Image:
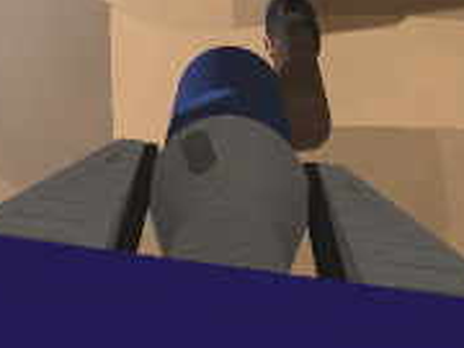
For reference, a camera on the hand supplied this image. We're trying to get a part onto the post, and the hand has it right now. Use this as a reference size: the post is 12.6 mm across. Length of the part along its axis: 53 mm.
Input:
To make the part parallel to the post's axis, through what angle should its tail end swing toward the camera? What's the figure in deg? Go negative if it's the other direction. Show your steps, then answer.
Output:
If it were straight, the part would be seen about 19° from end-on
It's seen about 22° from end-on
Its tail end leans 22 - 19 = 3° away from the camera, so its leading end points toward the camera
Final answer: 3
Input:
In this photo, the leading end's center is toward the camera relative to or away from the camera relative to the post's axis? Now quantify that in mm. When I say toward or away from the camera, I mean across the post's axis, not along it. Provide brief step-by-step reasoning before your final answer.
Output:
Leading end at [229, 100], post at [301, 121]
Gap along the axis ≈ 1.1 mm
Pushed straight on, it lands at [230, 98]
Its miss has a component of 15.6 px toward the camera
Scale that way ≈ 4.83 px/mm
Offset = 15.6 / 4.83 = 3.2 mm
Final answer: 3.2 mm toward
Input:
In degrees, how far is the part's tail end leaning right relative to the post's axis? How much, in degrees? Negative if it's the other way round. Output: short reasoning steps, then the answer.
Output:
Leading end at [229, 100]
50 mm back along its center line: [227, 251]
If it were straight, that would be at [202, 232]
The difference has a component of 26.0 px right
At about 7.45 px/mm, that's 26.0 / 7.45 = 3.5 mm
Its tail end leans asin(3.5 / 50) = 4° that way, so its leading end points left
Final answer: 4
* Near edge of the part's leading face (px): [232, 45]
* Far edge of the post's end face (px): [300, 152]
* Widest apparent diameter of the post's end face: 63 px
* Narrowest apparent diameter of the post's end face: 58 px
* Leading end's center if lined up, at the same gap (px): [301, 123]
